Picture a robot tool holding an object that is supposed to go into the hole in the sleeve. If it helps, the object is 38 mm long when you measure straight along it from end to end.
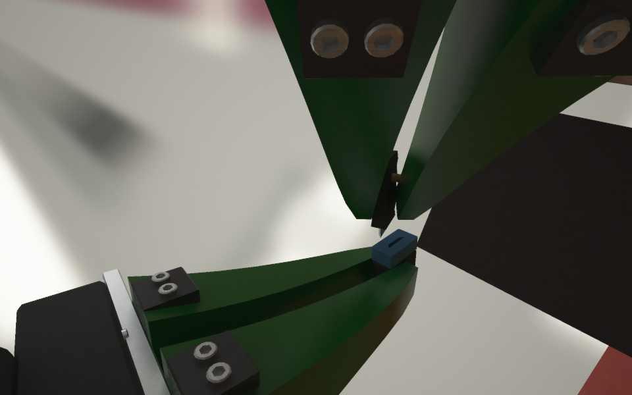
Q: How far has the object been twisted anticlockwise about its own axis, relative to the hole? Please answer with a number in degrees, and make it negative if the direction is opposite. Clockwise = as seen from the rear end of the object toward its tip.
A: 19
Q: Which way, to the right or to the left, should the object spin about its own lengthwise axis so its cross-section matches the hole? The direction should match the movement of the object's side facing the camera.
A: Left
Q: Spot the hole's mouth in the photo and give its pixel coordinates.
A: [395, 241]
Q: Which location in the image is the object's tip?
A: [383, 231]
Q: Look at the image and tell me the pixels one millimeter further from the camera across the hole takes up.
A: 1.2
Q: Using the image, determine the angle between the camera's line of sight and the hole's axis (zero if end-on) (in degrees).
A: 57
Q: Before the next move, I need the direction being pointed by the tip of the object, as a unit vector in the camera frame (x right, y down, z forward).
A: [0.06, 0.90, 0.44]
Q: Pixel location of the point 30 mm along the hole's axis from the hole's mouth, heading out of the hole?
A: [398, 183]
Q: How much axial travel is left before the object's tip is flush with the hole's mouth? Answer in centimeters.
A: 0.51 cm
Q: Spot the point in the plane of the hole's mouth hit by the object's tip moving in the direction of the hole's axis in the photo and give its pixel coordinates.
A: [382, 240]
